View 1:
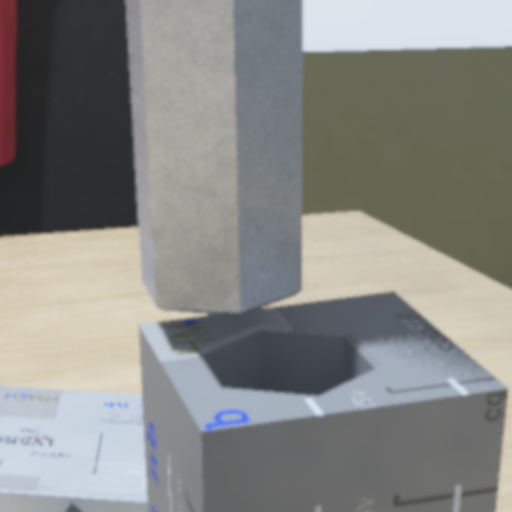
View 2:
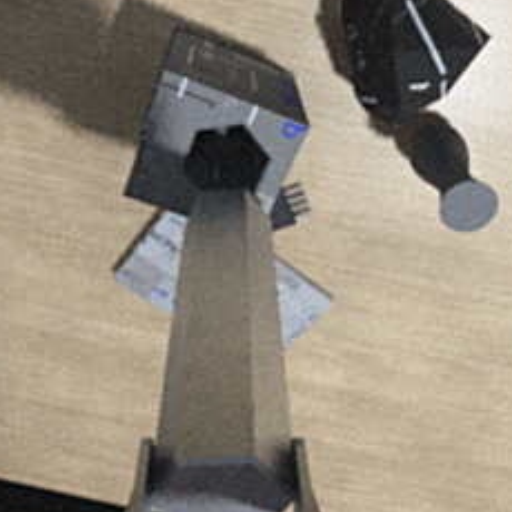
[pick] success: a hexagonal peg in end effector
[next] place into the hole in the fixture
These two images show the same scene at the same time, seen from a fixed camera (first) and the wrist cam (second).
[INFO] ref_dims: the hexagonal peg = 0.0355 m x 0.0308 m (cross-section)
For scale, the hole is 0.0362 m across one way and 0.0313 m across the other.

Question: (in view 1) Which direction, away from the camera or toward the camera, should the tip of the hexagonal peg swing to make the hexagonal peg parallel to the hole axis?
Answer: away

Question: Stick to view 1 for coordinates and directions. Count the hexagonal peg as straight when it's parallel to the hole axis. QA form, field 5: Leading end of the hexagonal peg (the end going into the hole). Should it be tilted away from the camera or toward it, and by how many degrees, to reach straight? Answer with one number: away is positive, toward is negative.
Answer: 1.7°

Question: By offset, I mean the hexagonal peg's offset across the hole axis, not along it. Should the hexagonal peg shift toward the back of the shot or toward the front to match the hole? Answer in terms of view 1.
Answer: Toward the front

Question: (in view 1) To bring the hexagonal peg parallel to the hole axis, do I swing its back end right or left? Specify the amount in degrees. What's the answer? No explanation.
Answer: right, 0.7°

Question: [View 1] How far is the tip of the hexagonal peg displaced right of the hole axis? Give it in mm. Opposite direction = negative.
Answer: -13.6

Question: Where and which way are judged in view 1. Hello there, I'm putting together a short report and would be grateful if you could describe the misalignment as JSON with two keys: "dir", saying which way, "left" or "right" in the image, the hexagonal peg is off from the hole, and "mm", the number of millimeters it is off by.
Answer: {"dir": "left", "mm": 13.6}
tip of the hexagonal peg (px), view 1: [220, 291]
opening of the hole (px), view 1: [286, 357]
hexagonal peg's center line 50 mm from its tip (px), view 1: [213, 47]
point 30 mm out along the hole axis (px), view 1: [287, 214]
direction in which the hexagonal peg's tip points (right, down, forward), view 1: [0.08, 0.90, 0.43]
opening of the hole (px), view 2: [225, 165]
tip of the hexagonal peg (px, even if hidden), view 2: [227, 222]
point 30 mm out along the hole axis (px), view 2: [225, 199]
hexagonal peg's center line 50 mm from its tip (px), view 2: [225, 297]
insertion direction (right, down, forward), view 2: [0.01, -0.55, 0.84]
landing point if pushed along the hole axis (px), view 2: [227, 211]
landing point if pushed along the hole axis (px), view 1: [220, 329]

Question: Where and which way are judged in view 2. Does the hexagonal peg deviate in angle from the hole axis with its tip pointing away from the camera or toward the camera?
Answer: toward

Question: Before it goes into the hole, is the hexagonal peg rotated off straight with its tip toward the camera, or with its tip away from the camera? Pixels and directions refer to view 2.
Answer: It's rotated with its tip toward the camera.

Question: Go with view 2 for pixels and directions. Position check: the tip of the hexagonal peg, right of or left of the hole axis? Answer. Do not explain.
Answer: right

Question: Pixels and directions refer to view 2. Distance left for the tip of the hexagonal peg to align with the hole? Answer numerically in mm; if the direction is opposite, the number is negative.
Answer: 0.8

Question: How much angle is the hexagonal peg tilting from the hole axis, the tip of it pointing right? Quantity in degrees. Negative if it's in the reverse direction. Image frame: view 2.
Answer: 0.5

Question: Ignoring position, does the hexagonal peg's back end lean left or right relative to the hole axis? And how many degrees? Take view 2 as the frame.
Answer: left, 0.5°
